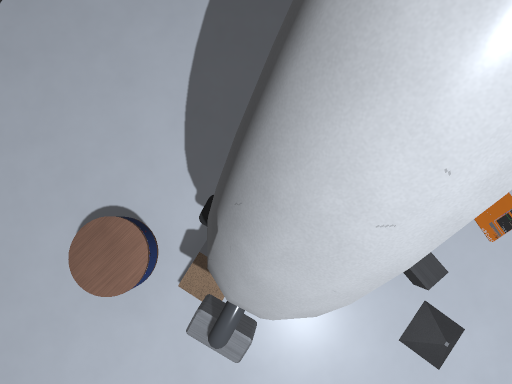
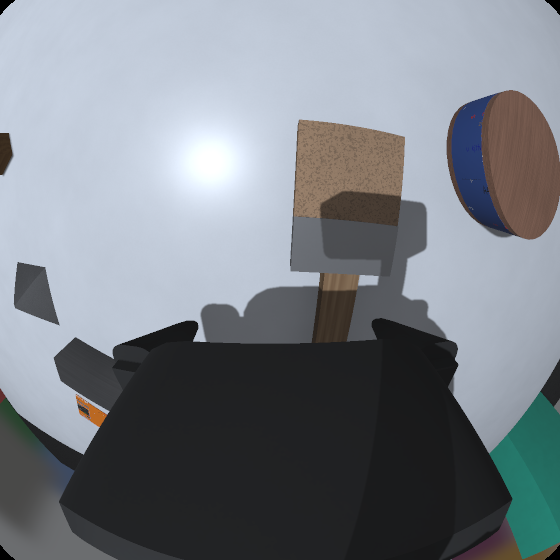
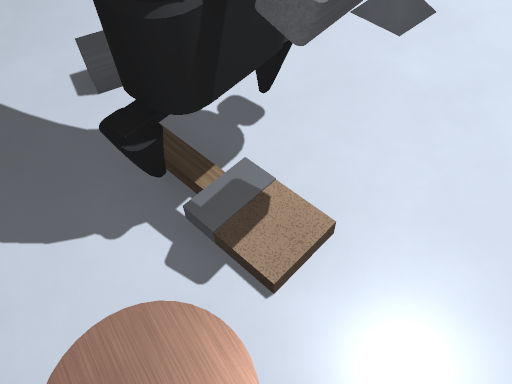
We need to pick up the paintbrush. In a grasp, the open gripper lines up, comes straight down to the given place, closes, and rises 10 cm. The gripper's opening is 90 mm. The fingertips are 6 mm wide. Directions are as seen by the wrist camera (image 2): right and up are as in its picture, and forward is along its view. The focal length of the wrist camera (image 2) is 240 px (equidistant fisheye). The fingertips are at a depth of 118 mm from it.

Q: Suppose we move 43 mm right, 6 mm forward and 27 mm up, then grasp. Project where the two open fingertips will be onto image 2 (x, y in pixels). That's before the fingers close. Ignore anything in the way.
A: (281, 272) and (432, 271)

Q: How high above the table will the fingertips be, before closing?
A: 3 mm

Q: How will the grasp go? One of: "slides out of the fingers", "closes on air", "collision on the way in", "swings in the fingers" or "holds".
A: holds

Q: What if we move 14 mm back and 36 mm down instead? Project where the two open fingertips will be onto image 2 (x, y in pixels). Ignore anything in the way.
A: (194, 399) and (375, 397)

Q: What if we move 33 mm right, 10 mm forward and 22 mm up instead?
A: (261, 282) and (415, 280)
